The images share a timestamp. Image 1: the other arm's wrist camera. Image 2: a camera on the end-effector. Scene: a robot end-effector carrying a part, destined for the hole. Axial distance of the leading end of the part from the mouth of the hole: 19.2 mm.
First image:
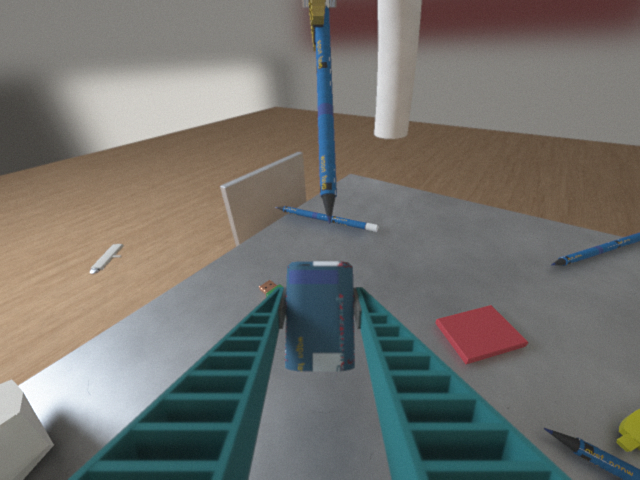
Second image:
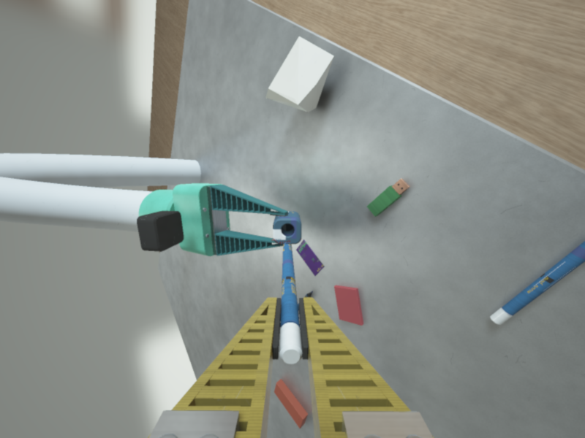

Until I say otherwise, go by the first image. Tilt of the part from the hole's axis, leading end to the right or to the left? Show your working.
Leading end at (329, 223)
50 mm back along its center line: (326, 128)
If it were straight, that would be at (329, 126)
The difference has a component of 2.8 px to the left
At about 1.98 px/mm, that's 2.8 / 1.98 = 1.4 mm
Its back end leans asin(1.4 / 50) = 2° that way, so its leading end points to the right
Answer: right
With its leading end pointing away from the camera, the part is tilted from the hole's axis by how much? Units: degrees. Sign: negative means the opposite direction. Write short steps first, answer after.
Leading end at (329, 223)
50 mm back along its center line: (326, 128)
If it were straight, that would be at (329, 126)
The difference has a component of 1.2 px further from the camera
At about 1.15 px/mm, that's 1.2 / 1.15 = 1.0 mm
Its back end leans asin(1.0 / 50) = 1° that way, so its leading end points nearer to the camera
Answer: -1
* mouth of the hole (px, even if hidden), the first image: (316, 264)
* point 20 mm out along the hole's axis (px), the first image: (316, 222)
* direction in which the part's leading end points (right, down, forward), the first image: [0.03, 0.98, -0.20]
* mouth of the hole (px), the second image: (287, 230)
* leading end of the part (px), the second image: (287, 242)
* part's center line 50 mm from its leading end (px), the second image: (287, 261)
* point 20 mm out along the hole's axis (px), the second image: (287, 235)
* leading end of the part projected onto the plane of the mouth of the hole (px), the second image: (287, 236)
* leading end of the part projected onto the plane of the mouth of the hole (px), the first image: (329, 264)
